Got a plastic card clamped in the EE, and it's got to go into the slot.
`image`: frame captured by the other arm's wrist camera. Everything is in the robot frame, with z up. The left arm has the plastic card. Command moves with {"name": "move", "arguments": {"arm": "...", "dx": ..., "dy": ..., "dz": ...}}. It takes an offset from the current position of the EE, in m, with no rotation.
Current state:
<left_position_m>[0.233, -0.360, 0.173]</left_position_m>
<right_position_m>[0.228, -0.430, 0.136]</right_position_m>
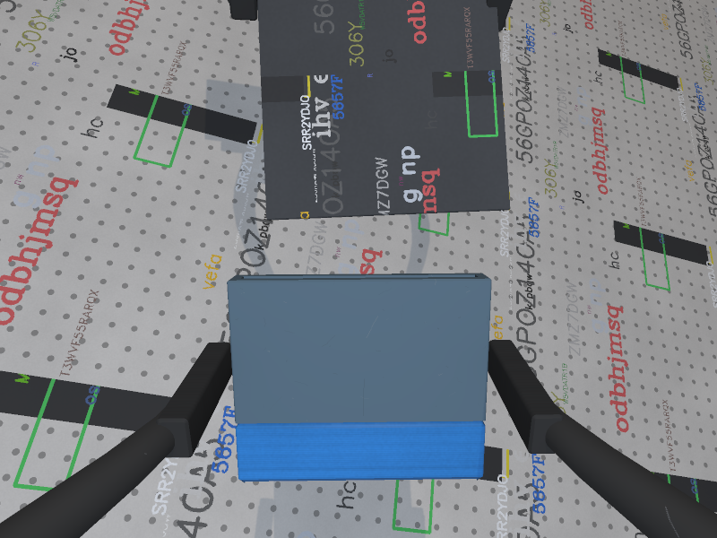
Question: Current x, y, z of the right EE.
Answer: [0.228, -0.430, 0.136]
